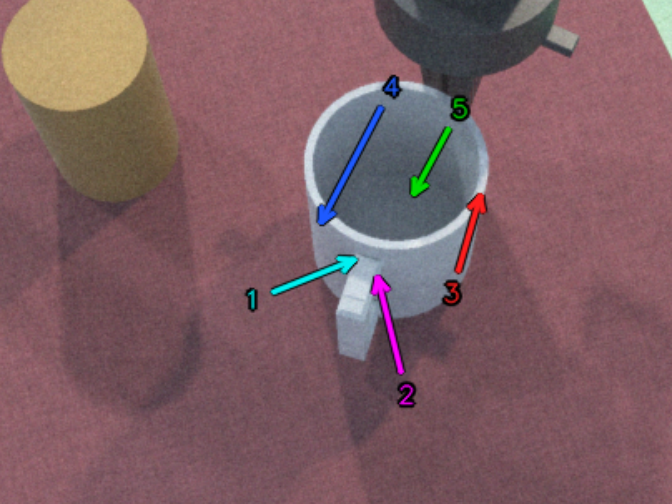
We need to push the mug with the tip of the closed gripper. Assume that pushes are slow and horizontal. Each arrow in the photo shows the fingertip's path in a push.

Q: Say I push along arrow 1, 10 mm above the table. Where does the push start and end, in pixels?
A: From (273, 291) to (353, 259)

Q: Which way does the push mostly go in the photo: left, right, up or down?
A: right

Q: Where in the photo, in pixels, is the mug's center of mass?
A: (390, 222)

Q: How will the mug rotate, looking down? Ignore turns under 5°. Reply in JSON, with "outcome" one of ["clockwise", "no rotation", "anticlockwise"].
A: {"outcome": "no rotation"}
